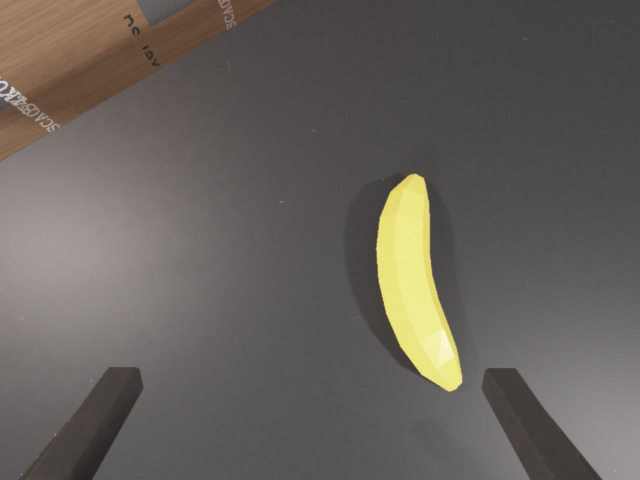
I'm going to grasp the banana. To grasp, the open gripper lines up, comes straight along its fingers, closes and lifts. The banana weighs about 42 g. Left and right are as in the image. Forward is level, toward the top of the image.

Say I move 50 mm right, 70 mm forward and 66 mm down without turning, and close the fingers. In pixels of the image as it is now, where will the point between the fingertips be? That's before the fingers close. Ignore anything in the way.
(421, 202)

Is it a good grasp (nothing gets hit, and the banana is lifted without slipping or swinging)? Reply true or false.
false

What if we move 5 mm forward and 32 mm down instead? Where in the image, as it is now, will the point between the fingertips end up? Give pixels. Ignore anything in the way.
(313, 350)

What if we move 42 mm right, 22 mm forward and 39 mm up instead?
(551, 273)

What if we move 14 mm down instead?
(313, 372)
